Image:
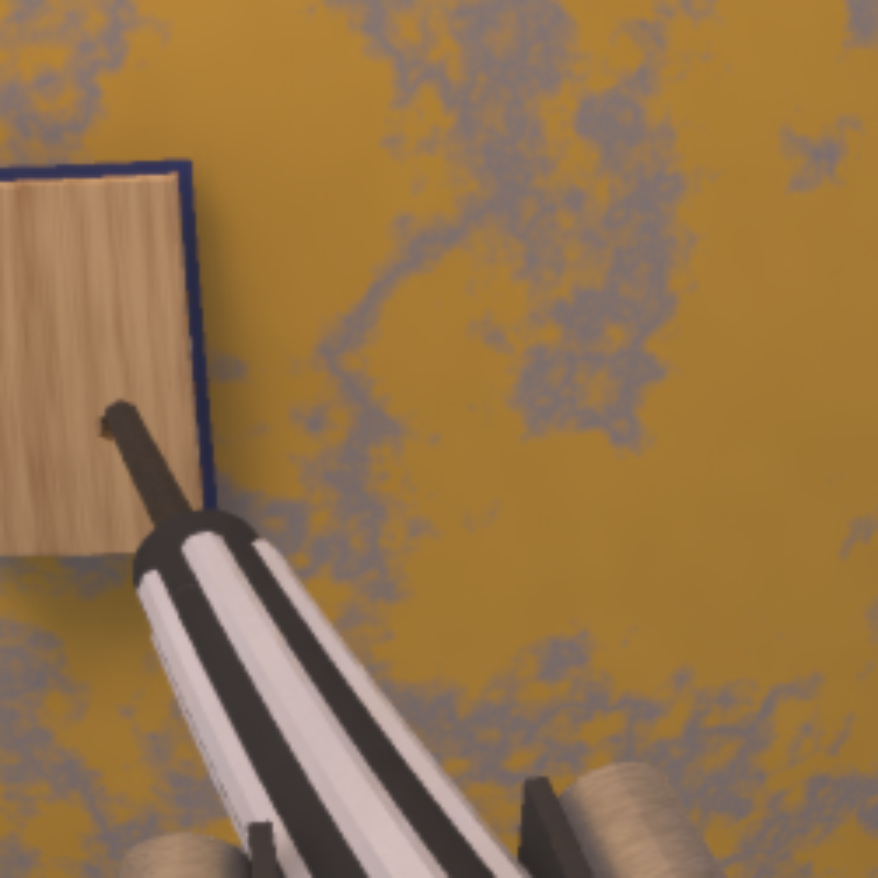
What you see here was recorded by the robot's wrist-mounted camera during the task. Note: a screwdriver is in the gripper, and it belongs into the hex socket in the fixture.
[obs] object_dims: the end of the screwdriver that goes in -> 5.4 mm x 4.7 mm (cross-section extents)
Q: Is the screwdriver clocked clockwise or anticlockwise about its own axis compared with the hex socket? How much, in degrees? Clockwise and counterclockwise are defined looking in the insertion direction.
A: Can't tell exactly from this view: probably between 4 degrees clockwise and 24 degrees anticlockwise. I'd look again from closer, or from another side.
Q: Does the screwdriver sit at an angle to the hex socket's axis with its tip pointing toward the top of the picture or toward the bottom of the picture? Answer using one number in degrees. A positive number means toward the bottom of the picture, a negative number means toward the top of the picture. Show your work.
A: Tip at (120, 413)
50 mm back along its center line: (198, 564)
If it were straight, that would be at (91, 515)
The difference has a component of 53.2 px toward the bottom of the picture
At about 7.75 px/mm, that's 53.2 / 7.75 = 6.9 mm
Its tail end leans asin(6.9 / 50) = 8° that way, so its tip points toward the top of the picture
Answer: -8
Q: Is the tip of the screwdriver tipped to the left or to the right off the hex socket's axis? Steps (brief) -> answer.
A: Tip at (120, 413)
50 mm back along its center line: (198, 564)
If it were straight, that would be at (91, 515)
The difference has a component of 104.9 px to the right
At about 8.79 px/mm, that's 104.9 / 8.79 = 11.9 mm
Its tail end leans asin(11.9 / 50) = 14° that way, so its tip points to the left
Answer: left
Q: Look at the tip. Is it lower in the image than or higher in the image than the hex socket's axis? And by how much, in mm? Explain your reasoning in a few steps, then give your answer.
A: Tip at (120, 413), hex socket at (113, 428)
Gap along the axis ≈ 14.8 mm
Pushed straight in, it lands at (126, 393)
Its miss has a component of 35.4 px toward the top of the picture
Scale that way ≈ 5.46 px/mm
Offset = 35.4 / 5.46 = 6.5 mm
Answer: 6.5 mm higher
